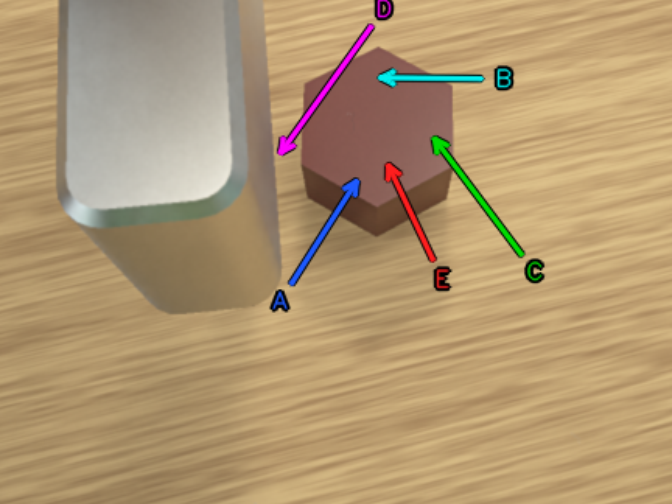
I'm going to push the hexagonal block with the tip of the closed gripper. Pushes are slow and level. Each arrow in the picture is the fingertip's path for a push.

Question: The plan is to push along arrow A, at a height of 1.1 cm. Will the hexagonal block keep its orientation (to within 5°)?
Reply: Yes.
